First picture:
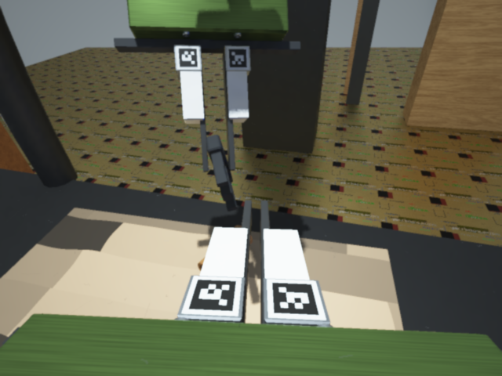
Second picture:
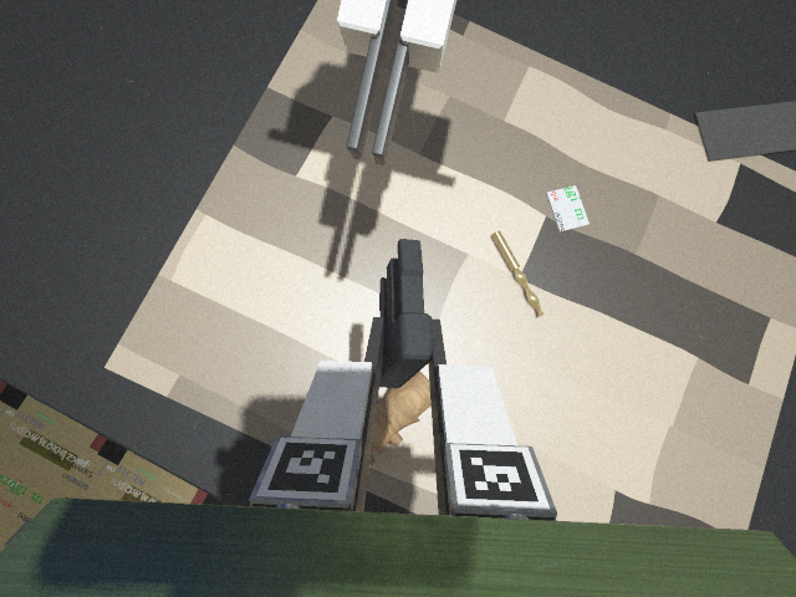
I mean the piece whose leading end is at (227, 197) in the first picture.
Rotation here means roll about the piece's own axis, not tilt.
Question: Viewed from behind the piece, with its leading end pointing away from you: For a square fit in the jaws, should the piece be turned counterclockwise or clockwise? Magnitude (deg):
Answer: Counterclockwise, 14 degrees
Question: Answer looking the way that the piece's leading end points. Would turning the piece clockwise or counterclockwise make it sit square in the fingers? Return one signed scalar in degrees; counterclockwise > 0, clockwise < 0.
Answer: 14
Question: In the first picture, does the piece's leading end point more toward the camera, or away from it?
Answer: Toward
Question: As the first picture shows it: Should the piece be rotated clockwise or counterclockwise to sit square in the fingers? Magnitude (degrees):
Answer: Clockwise, 14 degrees
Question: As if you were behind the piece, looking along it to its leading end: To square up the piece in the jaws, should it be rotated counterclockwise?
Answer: Yes
